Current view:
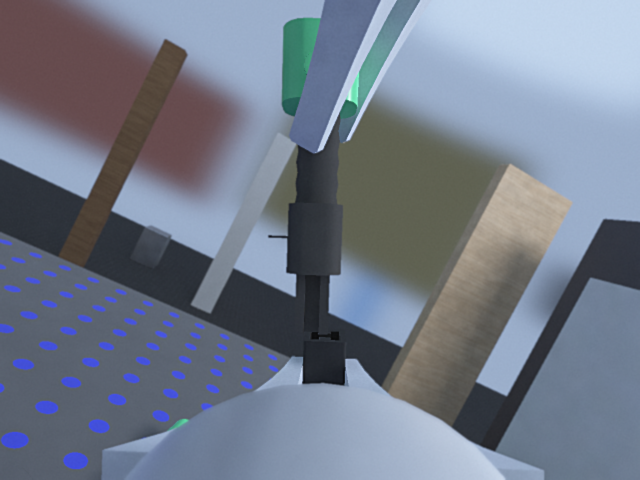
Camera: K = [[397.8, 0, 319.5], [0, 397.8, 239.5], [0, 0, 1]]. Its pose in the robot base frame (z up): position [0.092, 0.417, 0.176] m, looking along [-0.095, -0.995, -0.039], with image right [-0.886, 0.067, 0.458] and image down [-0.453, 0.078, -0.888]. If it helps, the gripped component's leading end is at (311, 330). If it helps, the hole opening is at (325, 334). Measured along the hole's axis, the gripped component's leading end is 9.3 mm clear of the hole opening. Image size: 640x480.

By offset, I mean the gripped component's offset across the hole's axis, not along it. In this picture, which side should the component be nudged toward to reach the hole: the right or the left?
It should be nudged toward the right.
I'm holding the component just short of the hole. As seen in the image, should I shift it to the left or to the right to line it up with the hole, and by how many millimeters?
To the right, 5.1 mm
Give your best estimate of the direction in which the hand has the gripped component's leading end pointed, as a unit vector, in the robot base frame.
[-0.42, 0.07, -0.90]
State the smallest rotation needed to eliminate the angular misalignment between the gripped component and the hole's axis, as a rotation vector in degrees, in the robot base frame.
[-4, 0, 2]
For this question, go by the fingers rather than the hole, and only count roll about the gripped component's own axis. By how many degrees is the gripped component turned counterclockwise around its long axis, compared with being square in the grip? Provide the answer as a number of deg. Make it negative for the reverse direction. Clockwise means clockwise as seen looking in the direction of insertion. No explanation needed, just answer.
21
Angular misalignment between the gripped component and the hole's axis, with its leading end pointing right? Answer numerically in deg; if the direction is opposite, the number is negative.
0
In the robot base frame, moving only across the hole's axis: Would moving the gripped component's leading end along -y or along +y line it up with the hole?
-y
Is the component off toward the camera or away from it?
toward
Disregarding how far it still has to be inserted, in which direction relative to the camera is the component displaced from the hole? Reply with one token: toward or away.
toward
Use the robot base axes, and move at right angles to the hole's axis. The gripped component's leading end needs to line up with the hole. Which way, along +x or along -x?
-x
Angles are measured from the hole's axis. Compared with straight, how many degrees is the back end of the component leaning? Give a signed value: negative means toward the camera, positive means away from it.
+5°
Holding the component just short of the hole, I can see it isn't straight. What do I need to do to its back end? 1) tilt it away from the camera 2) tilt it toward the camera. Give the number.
2
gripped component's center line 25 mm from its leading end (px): (314, 257)
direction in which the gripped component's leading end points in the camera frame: [-0.04, 1.00, 0.00]
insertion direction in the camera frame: [-0.03, 1.00, 0.09]
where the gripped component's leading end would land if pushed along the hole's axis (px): (310, 356)
